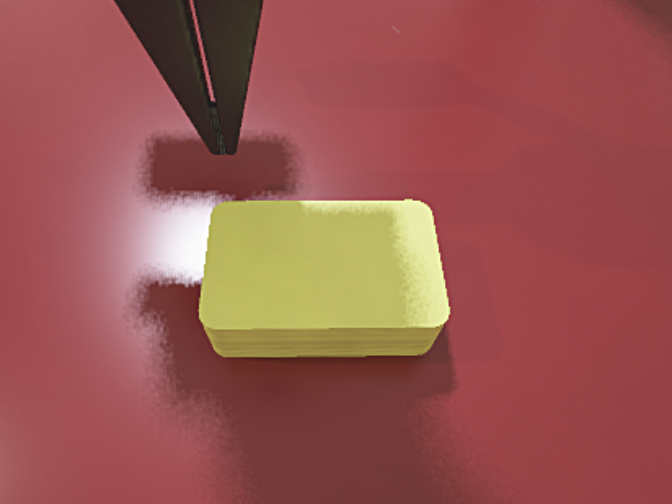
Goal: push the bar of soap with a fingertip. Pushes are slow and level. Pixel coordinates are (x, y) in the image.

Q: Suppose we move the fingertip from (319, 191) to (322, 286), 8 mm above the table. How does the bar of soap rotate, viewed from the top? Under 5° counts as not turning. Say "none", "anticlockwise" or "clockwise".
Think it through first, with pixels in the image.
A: In the image, it goes mostly down.
The center of mass is at (322, 277). Projected to the push's height, it's at (321, 283).
The push's line passes through the center of mass.
Pushing down, through the center of mass, slides it with almost no turn.
Answer: none
